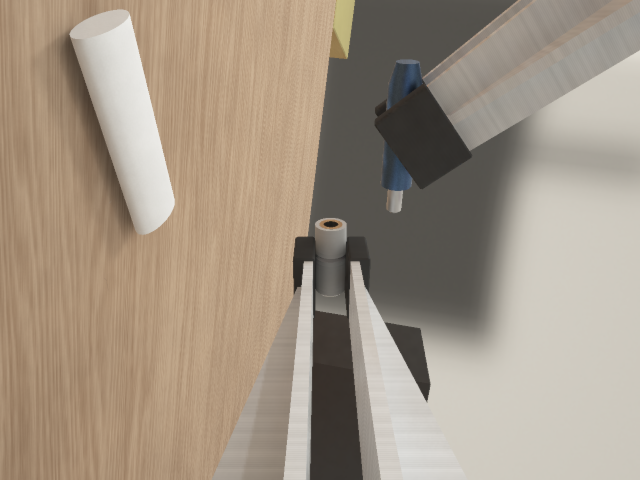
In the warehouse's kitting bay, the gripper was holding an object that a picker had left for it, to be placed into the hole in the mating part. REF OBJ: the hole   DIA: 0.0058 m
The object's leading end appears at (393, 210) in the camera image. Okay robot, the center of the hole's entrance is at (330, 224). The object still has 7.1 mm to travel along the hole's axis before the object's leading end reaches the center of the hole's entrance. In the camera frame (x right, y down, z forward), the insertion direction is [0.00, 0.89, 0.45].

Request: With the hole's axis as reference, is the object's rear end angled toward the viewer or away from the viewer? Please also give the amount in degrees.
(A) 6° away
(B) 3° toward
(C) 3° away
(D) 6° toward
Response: D
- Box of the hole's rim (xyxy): [323, 221, 338, 227]
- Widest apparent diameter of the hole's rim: 15 px
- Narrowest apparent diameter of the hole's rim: 6 px
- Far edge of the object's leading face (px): (393, 208)
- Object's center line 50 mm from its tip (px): (406, 71)
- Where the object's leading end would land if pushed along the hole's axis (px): (392, 227)
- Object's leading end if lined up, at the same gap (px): (331, 207)
